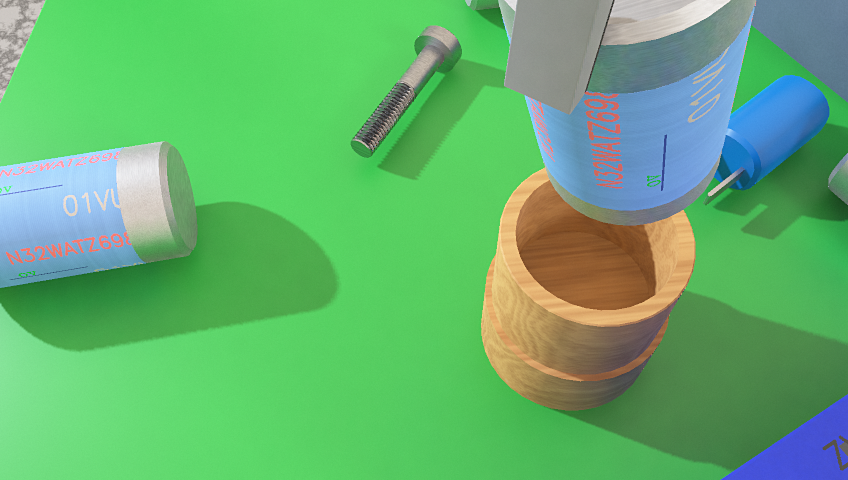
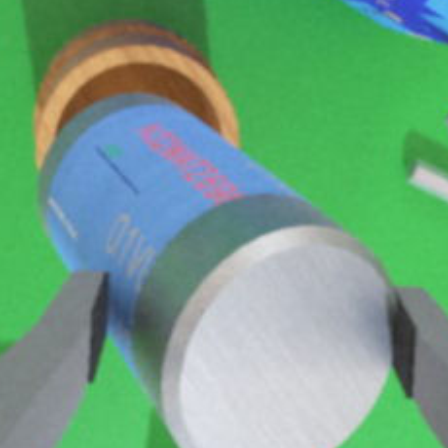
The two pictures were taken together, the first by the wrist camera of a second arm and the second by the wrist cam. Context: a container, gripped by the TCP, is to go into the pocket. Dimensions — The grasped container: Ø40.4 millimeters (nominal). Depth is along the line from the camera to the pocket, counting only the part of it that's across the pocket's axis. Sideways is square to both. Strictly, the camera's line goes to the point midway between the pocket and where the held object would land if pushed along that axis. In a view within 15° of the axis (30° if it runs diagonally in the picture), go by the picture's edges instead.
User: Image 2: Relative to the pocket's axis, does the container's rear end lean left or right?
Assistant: Right
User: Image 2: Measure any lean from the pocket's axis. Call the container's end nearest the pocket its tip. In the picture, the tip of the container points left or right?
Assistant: left
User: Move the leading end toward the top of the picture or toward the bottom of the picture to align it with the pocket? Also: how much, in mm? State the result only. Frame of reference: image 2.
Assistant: Up, 0.1 mm
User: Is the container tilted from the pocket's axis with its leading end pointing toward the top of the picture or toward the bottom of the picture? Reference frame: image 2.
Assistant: Up
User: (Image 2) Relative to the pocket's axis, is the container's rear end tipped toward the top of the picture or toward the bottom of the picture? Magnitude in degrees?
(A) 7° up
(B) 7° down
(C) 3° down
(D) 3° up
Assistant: B
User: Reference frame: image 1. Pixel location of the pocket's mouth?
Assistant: (596, 236)
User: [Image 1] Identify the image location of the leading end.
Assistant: (629, 148)
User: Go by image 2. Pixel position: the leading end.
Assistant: (124, 178)
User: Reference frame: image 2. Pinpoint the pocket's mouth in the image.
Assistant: (139, 146)
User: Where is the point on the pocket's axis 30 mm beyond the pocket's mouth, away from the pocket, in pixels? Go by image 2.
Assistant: (147, 174)
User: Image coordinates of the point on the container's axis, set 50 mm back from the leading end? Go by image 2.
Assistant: (216, 278)
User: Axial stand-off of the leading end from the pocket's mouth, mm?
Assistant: 32.8 mm
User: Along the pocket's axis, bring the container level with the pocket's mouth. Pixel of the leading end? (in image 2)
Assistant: (118, 147)
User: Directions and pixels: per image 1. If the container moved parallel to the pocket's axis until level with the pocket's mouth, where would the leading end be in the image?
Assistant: (603, 221)
